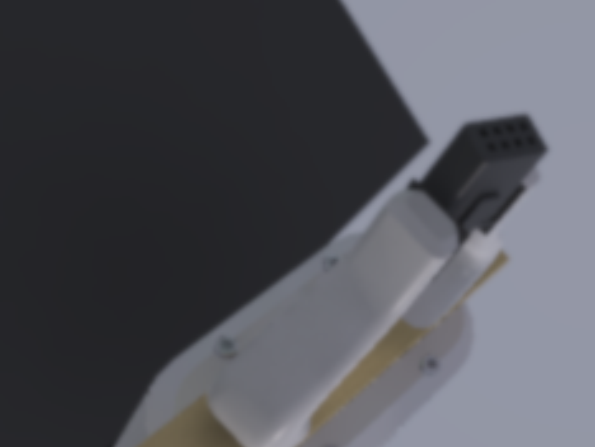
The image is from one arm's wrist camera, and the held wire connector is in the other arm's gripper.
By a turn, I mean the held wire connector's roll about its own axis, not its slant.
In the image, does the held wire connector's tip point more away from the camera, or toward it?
Toward
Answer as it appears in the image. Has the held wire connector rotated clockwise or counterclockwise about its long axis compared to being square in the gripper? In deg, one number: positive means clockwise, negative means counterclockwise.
21
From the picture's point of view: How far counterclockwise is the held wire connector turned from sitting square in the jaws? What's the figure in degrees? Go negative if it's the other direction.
-21
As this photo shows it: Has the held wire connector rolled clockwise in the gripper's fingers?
Yes
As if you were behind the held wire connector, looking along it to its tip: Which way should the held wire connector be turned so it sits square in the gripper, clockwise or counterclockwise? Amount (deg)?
Clockwise, 21°
